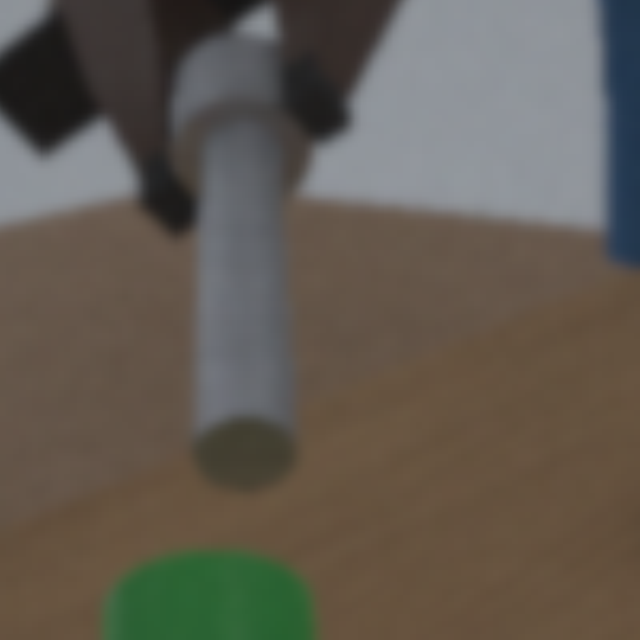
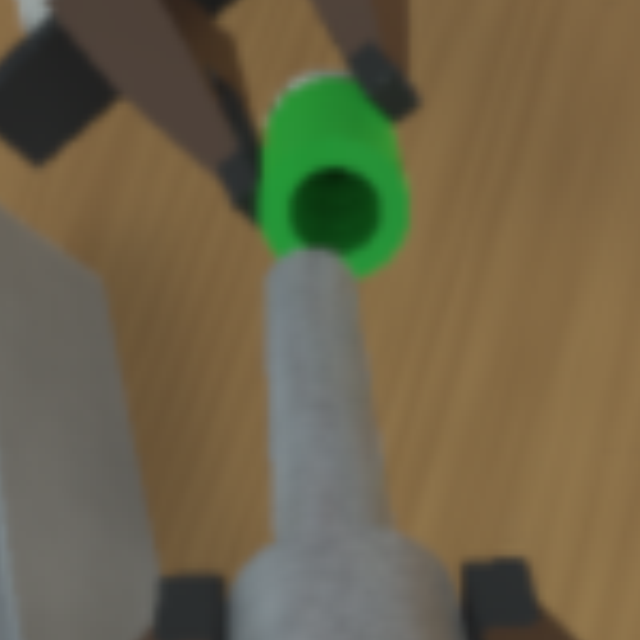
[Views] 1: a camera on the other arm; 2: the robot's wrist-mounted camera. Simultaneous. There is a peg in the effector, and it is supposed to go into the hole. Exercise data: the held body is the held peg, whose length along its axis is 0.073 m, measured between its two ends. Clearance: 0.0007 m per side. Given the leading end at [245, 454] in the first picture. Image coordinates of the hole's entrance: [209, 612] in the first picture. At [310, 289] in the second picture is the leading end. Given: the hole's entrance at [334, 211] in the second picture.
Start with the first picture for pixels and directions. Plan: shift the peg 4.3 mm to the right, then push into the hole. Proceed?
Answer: Not yet. That move goes the wrong way. Swing the peg's back end 2 degrees to the left and 6 degrees toward the viewer, pivoting on its leading end. Shift the peg 4.3 mm to the left. Then slide it straight in.
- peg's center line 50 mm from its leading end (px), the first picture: [241, 178]
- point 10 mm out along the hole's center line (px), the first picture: [204, 525]
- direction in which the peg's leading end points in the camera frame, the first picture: [0.05, 0.65, -0.76]
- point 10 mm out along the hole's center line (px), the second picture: [336, 239]
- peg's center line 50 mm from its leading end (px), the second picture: [337, 570]
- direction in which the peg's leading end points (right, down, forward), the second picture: [-0.13, -0.36, 0.92]
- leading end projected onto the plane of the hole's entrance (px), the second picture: [309, 233]
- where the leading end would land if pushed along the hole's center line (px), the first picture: [256, 611]

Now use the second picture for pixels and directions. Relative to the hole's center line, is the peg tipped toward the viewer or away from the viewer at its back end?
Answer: away
